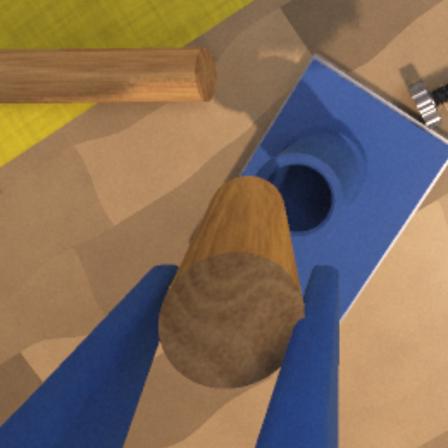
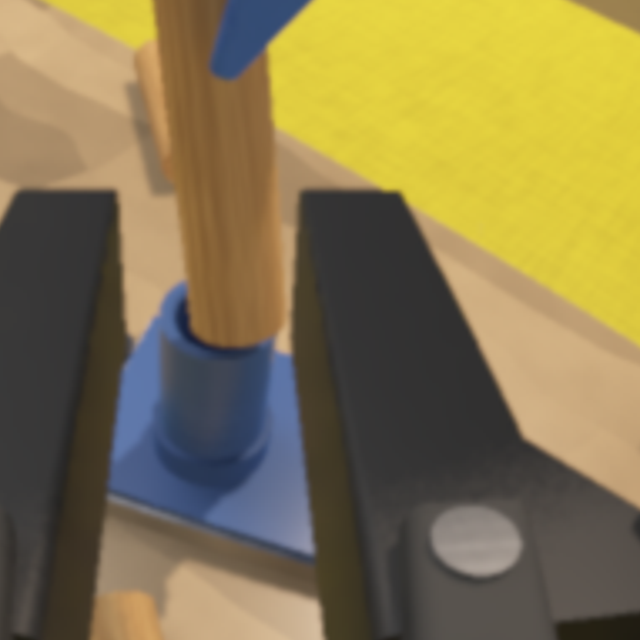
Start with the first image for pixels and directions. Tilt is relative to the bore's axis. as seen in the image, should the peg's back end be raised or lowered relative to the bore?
it should be lowered.
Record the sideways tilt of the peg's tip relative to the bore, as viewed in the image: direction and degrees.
Left, 16.2°
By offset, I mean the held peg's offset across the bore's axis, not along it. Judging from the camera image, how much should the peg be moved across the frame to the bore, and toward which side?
11 mm toward the right
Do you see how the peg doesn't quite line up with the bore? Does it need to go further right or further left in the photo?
It needs to go further right.
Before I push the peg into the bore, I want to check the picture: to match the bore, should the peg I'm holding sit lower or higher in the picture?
higher
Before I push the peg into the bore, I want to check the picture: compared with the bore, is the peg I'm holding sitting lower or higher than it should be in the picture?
lower
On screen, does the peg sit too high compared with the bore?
No
